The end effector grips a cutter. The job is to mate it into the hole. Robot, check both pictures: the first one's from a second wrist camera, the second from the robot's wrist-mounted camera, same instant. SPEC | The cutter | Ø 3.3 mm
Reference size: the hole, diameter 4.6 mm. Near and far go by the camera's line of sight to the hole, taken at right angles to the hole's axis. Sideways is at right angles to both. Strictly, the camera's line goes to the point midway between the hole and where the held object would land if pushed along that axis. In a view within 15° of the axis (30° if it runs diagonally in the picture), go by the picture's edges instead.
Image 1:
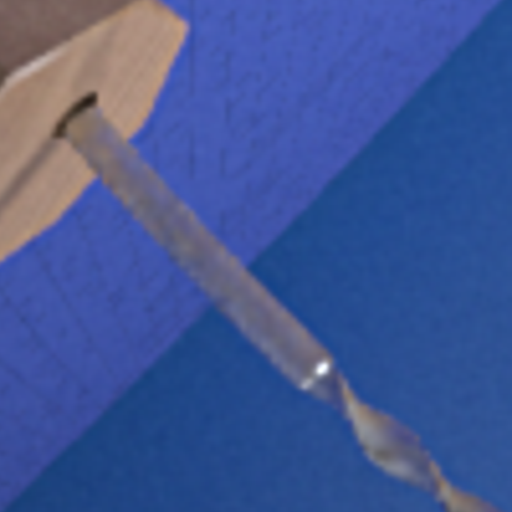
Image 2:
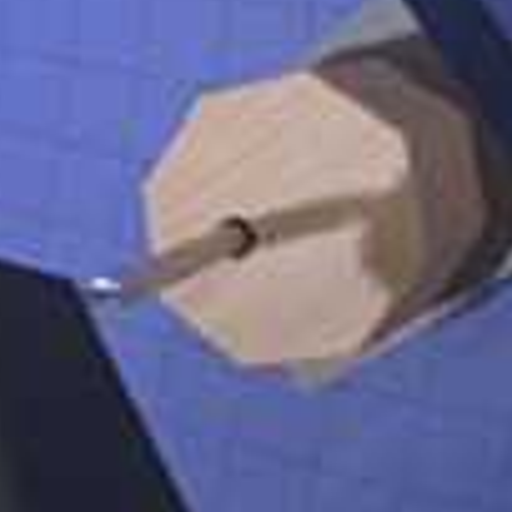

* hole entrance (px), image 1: (75, 115)
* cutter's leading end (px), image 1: (77, 118)
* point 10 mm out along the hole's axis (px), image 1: (175, 213)
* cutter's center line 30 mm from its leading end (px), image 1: (378, 433)
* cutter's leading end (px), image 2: (233, 238)
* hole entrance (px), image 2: (234, 238)
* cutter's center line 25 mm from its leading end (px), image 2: (99, 297)
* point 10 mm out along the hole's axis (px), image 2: (180, 254)
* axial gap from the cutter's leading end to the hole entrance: 0.3 mm
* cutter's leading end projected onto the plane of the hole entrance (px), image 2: (234, 238)
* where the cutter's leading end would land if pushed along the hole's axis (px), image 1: (75, 116)
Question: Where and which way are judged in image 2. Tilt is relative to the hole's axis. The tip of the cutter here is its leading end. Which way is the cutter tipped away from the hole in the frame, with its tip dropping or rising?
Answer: rising
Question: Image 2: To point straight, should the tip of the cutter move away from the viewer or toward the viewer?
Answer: toward
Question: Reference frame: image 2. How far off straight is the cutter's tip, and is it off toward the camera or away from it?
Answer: 3.3°, away from the camera
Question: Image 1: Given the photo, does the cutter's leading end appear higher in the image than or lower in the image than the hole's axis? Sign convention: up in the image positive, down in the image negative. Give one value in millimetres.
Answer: 0.0
